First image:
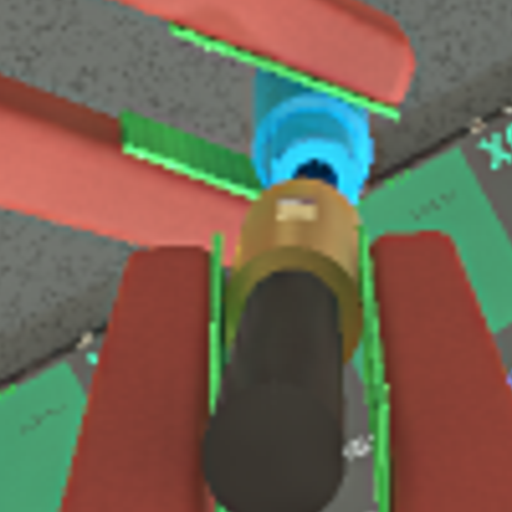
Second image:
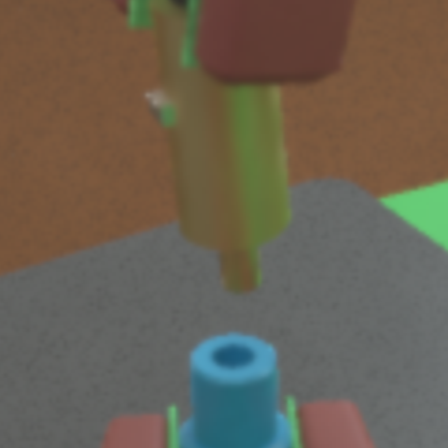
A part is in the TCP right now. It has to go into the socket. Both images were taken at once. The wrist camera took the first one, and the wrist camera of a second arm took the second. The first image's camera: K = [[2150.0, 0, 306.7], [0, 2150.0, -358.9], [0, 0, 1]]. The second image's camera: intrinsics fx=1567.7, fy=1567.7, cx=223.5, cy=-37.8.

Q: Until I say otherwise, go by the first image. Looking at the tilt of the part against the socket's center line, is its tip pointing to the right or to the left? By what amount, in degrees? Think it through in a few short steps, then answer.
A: Tip at [304, 220]
50 mm back along its center line: [282, 387]
If it were straight, that would be at [322, 460]
The difference has a component of 33.4 px to the left
At about 14.28 px/mm, that's 33.4 / 14.28 = 2.3 mm
Its rear end leans asin(2.3 / 50) = 3° that way, so its tip points to the right
Answer: 3 deg right
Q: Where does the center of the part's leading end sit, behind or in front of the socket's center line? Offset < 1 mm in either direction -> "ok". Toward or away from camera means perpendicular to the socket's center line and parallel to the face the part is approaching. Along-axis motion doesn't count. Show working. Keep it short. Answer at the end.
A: The first image: tip at [304, 220], socket at [315, 182]
The second image: tip at [241, 282], socket at [233, 356]
Let g be the gap along the axis, d the offset away from the first image's camera, and s the offset to the right in the first image
s ≈ -1.3 mm
In the first image it looks 3.3 mm out along the axis: 0.31 g + 0.95 d + 0.01 s = 3.3
In the second image it looks 7.2 mm out along the axis: 0.84 g + 0.26 d + 0.47 s = 7.2
Solving: g = 9.1 mm, d = 0.5 mm
Answer: ok
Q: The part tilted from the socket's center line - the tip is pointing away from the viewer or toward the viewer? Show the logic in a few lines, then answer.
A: If it were straight, the part would be seen about 19° from end-on
It's seen about 13° from end-on
Its rear end leans 19 - 13 = 6° toward the viewer, so its tip points away from the viewer
Answer: Away
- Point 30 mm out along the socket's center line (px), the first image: [326, 296]
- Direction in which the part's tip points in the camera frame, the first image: [0.03, 0.03, 1.00]
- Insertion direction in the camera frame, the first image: [-0.03, -0.07, 1.00]
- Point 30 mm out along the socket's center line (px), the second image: [224, 88]
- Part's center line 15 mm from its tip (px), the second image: [227, 154]
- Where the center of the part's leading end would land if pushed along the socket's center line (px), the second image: [244, 360]
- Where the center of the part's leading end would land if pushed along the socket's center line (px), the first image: [302, 189]
